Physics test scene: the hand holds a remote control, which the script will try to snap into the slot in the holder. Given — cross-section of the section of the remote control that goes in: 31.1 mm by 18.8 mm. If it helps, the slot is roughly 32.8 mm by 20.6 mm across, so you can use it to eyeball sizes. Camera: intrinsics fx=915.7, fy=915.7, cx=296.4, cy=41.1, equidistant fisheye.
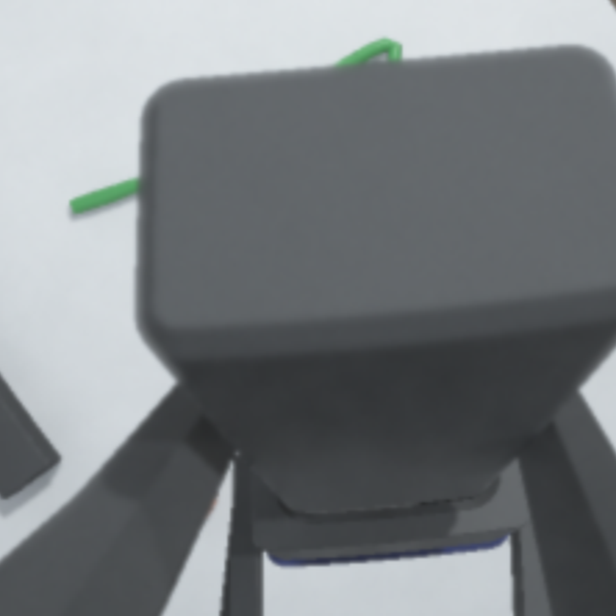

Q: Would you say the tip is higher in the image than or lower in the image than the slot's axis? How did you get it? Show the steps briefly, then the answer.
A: Tip at (382, 447), slot at (385, 446)
Gap along the axis ≈ 10.4 mm
Pushed straight in, it lands at (381, 457)
Its miss has a component of 11.3 px down in the image
Scale that way ≈ 5.82 px/mm
Offset = 11.3 / 5.82 = 1.9 mm
Answer: lower
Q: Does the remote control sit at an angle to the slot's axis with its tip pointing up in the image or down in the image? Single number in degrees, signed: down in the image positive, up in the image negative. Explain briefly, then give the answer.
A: Tip at (382, 447)
50 mm back along its center line: (386, 370)
If it were straight, that would be at (389, 370)
The difference has a component of 0.3 px down in the image
At about 9.25 px/mm, that's 0.3 / 9.25 = 0.0 mm
Its tail end leans asin(0.0 / 50) = 0° that way
Answer: 0
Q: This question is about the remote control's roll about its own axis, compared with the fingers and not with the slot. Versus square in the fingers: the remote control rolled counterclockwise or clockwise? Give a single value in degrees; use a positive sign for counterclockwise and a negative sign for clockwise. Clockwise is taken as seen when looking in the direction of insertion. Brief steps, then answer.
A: Across its tip, its midline runs from (290, 454) to (473, 438)
Square in the fingers, that would run from (291, 439) to (473, 453)
So it's rolled about 10° counterclockwise
Answer: 10
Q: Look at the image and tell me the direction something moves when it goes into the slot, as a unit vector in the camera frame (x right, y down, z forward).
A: [0.07, 0.57, 0.82]
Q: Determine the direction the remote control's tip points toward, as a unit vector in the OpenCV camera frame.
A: [0.08, 0.57, 0.82]
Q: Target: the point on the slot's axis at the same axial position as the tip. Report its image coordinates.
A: (386, 435)
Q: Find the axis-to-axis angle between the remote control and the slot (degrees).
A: 0°
